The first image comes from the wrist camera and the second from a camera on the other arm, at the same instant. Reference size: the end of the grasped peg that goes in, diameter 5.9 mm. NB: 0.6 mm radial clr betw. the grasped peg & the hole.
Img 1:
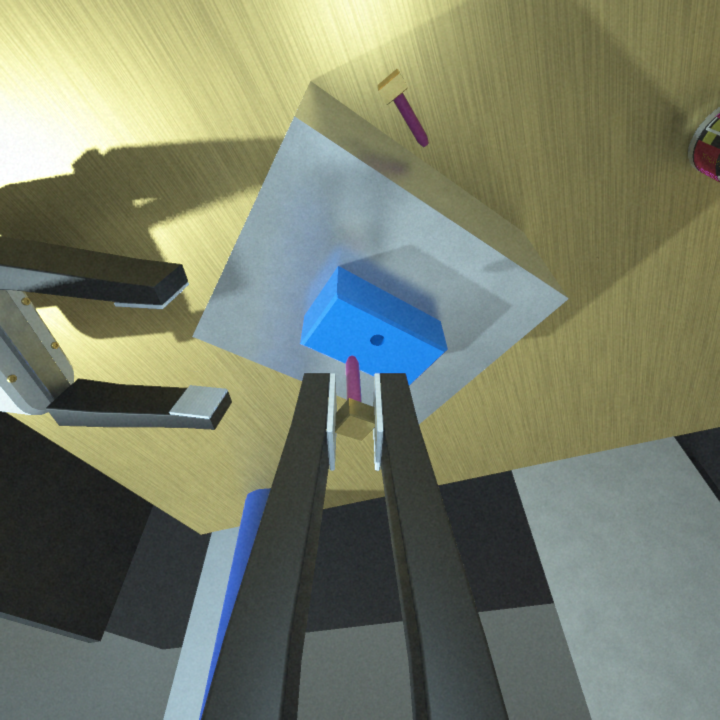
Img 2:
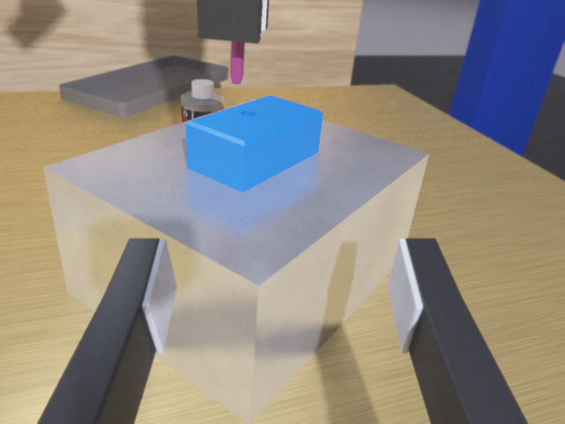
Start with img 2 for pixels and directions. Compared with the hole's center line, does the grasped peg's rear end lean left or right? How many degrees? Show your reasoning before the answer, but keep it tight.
Tip at (236, 83)
10 mm back along its center line: (237, 60)
If it were straight, that would be at (237, 60)
The difference has a component of 0.2 px right
At about 2.3 px/mm, that's 0.2 / 2.3 = 0.1 mm
Its rear end leans asin(0.1 / 10) = 1° that way, so its tip points left
=> Right, 1°
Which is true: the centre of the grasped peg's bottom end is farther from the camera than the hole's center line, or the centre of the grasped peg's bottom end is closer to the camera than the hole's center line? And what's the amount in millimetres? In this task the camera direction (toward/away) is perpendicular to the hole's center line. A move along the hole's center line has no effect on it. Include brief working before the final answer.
Img 2: tip at (236, 83), hole at (248, 113)
Img 1: tip at (351, 358), hole at (377, 340)
Let g be the gap along the axis, d the offset away from img 2's camera, and s the offset to the right in img 2
s ≈ -6.0 mm
In img 2 it looks 12.7 mm out along the axis: 0.94 g + 0.33 d = 12.7
In img 1 it looks -11.6 mm across the axis (right is positive): 1.0 d + 0.05 s = -11.6
Solving: g = 17.5 mm, d = -11.3 mm
=> Closer, 11.3 mm
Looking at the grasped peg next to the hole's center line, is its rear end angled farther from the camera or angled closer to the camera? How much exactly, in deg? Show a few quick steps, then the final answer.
If it were straight, the grasped peg would be seen about 74° from end-on
It's seen about 76° from end-on
Its rear end leans 76 - 74 = 2° farther from the camera, so its tip points closer to the camera
=> Farther, 2°
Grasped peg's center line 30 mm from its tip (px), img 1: (354, 413)
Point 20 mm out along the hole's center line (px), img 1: (379, 370)
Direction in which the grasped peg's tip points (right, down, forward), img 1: [-0.04, -0.68, 0.73]
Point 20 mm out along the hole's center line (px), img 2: (250, 71)
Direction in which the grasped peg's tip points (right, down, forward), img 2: [-0.09, 0.88, 0.47]
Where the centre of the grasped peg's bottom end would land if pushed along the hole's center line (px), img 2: (235, 120)
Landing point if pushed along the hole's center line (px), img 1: (352, 332)
